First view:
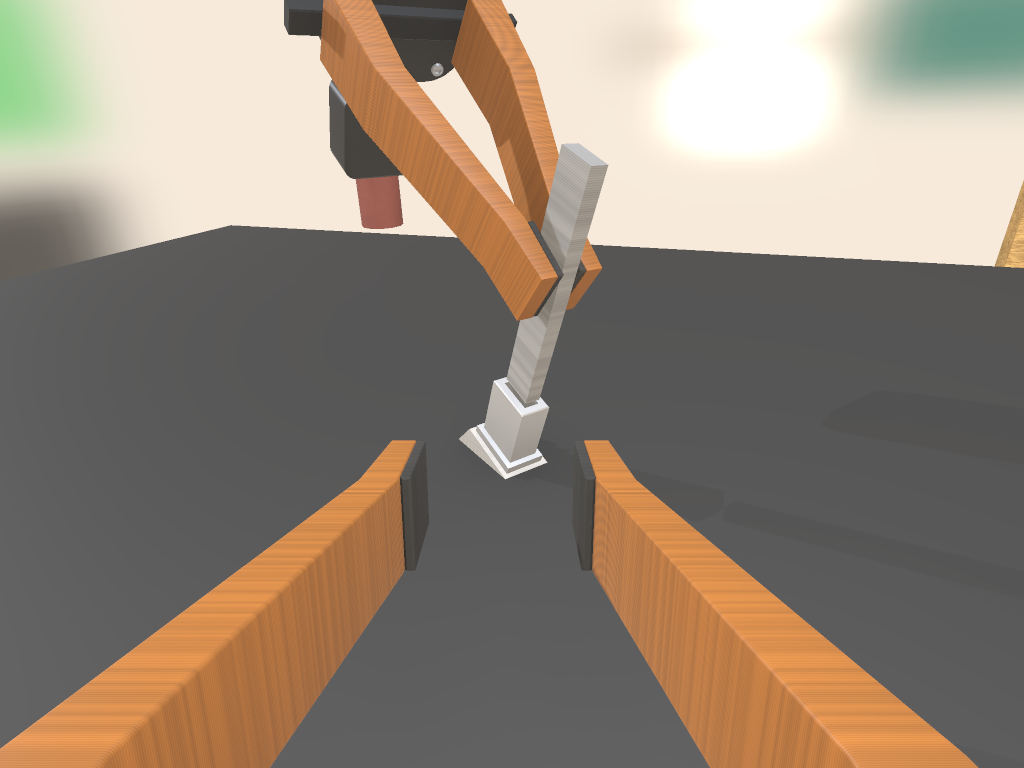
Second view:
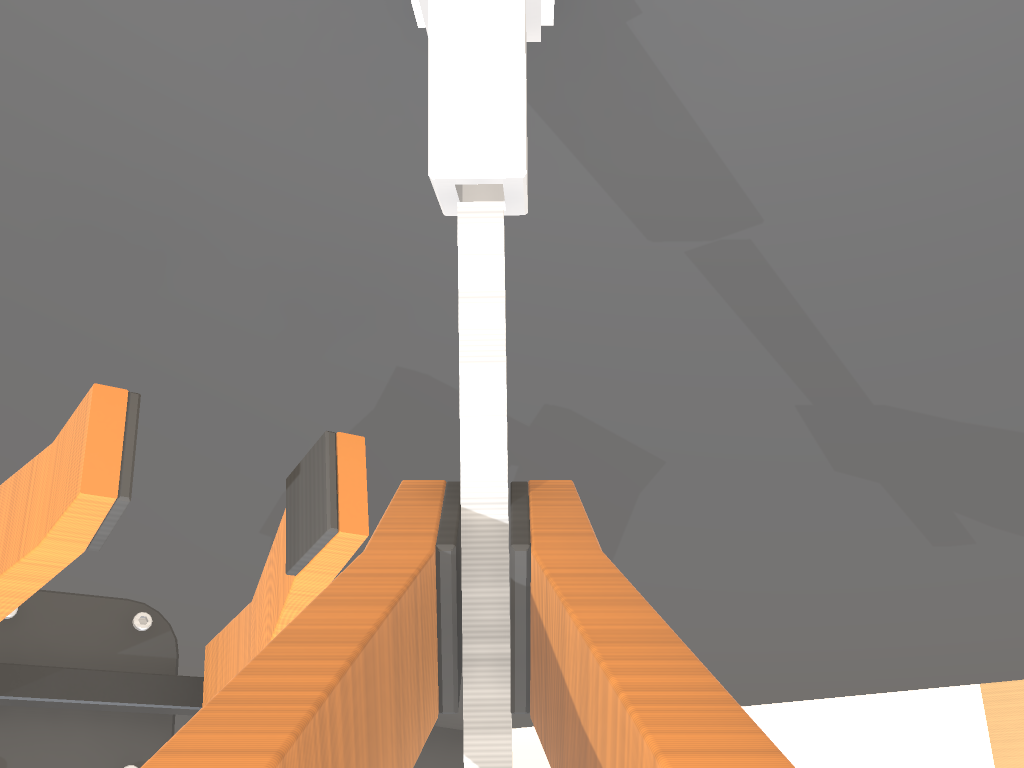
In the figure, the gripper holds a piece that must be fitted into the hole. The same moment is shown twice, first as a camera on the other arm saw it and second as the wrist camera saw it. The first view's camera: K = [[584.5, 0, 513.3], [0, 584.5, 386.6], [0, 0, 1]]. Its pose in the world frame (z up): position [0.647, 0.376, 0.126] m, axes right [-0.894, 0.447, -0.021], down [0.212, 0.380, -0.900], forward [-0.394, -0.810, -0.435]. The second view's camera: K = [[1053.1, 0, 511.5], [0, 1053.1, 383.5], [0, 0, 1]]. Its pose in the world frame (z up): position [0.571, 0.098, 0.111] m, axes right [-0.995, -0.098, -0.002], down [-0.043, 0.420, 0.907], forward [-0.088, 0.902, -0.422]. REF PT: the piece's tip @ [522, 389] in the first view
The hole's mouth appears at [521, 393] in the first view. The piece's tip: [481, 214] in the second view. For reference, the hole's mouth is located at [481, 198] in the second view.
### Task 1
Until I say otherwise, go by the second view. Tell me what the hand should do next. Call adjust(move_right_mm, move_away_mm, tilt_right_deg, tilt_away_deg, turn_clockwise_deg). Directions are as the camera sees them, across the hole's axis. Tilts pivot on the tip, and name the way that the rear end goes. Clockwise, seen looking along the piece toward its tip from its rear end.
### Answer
adjust(0.0, -0.1, 0, 0, -1)
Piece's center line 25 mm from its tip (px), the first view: [537, 333]
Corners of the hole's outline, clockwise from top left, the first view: [504, 383], [518, 379], [538, 403], [524, 408]
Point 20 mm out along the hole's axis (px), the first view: [532, 350]
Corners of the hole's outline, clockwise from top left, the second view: [454, 184], [502, 183], [506, 211], [462, 211]
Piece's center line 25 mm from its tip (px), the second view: [484, 410]
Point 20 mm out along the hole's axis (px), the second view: [482, 354]
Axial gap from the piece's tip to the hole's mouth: 2.1 mm
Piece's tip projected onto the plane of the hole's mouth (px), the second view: [481, 198]
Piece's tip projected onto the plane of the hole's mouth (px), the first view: [521, 393]

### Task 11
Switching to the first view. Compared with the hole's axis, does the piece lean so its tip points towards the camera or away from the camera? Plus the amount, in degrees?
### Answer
0°

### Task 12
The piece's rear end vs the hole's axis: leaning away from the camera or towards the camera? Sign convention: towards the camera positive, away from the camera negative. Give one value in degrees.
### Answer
0
